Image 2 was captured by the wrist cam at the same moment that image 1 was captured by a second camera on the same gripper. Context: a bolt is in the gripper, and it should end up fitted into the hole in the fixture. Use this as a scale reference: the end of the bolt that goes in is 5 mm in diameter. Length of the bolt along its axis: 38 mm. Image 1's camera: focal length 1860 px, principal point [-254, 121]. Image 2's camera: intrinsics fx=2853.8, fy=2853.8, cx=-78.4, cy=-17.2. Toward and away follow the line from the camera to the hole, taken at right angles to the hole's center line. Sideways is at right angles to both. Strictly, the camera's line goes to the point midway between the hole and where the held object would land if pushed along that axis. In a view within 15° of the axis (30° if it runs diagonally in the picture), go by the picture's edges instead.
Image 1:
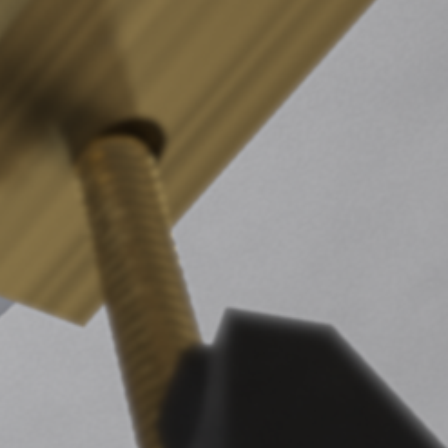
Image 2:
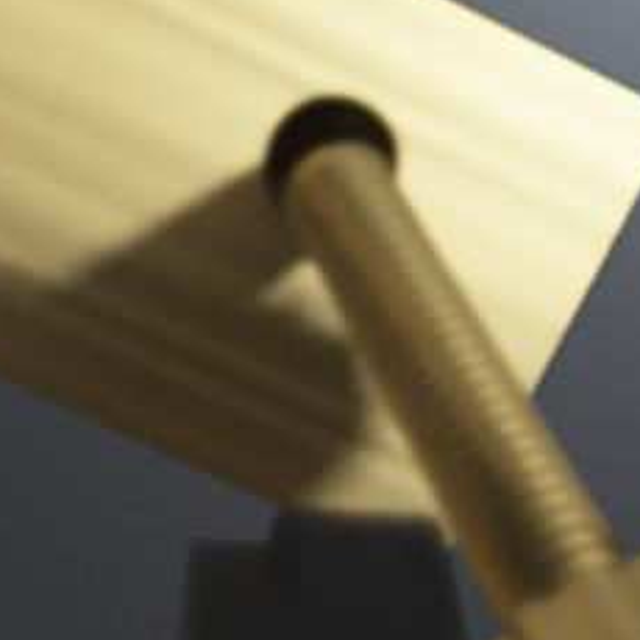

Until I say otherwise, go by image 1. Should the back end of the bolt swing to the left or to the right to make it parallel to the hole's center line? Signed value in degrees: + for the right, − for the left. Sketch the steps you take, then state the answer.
Tip at [112, 165]
10 mm back along its center line: [140, 273]
If it were straight, that would be at [188, 267]
The difference has a component of 42.2 px to the left
At about 16.93 px/mm, that's 42.2 / 16.93 = 2.5 mm
Its back end leans asin(2.5 / 10) = 14° that way, so its tip points to the right
Answer: 14
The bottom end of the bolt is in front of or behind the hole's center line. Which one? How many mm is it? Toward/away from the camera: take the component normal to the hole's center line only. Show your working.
Image 1: tip at [112, 165], hole at [122, 155]
Image 2: tip at [338, 192], hole at [332, 162]
Let g be the gap along the axis, d the offset away from image 1's camera, and s the offset to the right in image 1
s ≈ -0.9 mm
In image 1 it looks 0.2 mm out along the axis: 0.75 g + 0.66 d = 0.2
In image 2 it looks 0.8 mm across the axis (down is positive): -0.99 d - 0.1 s = 0.8
Solving: g = 0.9 mm, d = -0.7 mm
Answer: in front, 0.7 mm
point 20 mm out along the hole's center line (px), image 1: [286, 370]
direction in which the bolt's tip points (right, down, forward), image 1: [-0.01, -0.62, 0.78]
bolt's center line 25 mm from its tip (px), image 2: [536, 544]
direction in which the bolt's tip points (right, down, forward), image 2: [-0.15, -0.43, 0.89]
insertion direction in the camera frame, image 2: [-0.10, -0.14, 0.98]
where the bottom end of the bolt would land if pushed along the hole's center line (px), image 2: [334, 188]
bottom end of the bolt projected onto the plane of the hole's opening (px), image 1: [107, 157]
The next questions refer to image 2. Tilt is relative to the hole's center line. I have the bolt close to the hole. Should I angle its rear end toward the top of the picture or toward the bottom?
Top
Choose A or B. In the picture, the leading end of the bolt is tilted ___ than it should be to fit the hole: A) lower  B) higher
B
